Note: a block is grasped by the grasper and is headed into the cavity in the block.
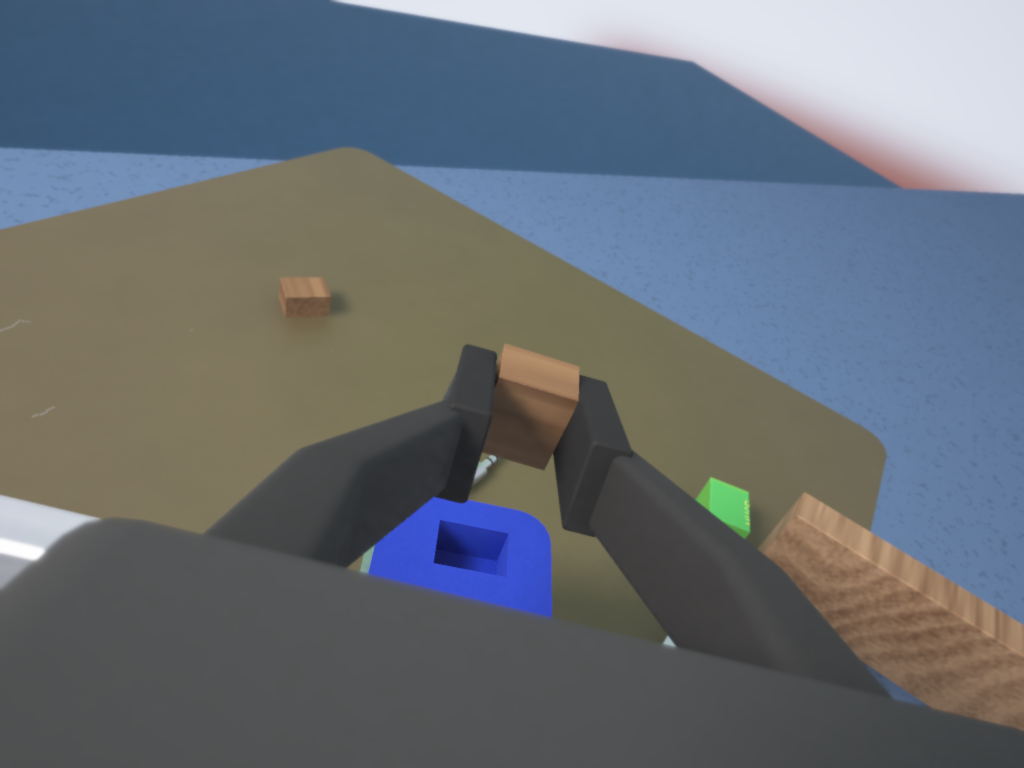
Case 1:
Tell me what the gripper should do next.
Swing the block's top 2 degrees left, pivoting on its bottom. Turn it 3 degrees counterclockwise, as seen from its top. Move the block 3.4 mm toward the camera. Then push it straight in.
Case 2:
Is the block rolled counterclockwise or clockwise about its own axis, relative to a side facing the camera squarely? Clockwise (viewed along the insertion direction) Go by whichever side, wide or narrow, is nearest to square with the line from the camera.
Counterclockwise
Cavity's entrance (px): x=472, y=547
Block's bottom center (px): x=510, y=441
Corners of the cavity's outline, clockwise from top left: x=440, y=519, x=508, y=533, x=506, y=577, x=433, y=563
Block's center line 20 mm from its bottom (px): x=540, y=372
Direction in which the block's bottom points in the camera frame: [-0.30, 0.73, 0.61]
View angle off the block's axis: 48 degrees
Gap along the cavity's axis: 33.8 mm
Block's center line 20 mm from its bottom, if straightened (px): x=536, y=371
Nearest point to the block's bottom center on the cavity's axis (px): x=508, y=452
